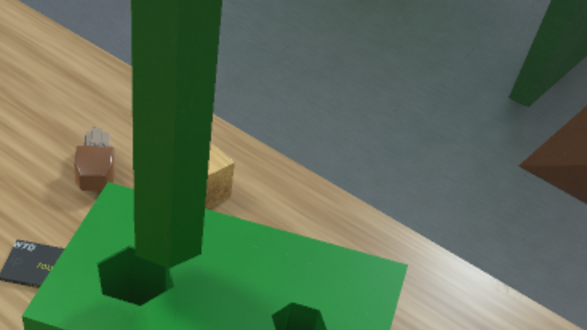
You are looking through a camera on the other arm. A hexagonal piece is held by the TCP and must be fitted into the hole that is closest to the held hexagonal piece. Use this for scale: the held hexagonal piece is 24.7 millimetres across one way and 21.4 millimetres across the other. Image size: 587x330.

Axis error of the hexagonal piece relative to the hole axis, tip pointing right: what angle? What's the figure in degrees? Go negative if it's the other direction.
0

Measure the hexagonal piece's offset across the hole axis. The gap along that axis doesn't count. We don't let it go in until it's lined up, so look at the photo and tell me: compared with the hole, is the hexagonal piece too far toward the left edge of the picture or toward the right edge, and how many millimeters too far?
Toward the right edge, 10.8 mm

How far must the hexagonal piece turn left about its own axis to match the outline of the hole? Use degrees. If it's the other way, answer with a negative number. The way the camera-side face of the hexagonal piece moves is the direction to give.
-6

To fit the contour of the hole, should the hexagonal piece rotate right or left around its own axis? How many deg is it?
right, 6 degrees

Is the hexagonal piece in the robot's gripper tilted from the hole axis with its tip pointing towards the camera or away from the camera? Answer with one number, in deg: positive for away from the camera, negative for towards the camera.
0

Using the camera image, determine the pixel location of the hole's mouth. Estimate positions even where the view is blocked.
(134, 275)

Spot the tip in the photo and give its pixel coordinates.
(167, 244)

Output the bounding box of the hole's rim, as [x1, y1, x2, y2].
[98, 247, 171, 303]

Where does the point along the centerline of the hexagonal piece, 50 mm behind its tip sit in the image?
(171, 107)

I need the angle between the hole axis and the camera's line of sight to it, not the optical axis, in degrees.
44 degrees

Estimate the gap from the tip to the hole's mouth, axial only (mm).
14.6 mm

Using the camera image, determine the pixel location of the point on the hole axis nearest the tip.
(134, 243)

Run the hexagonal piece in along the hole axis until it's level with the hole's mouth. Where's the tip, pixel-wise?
(166, 275)

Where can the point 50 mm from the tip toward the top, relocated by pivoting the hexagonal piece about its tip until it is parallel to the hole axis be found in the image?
(171, 107)
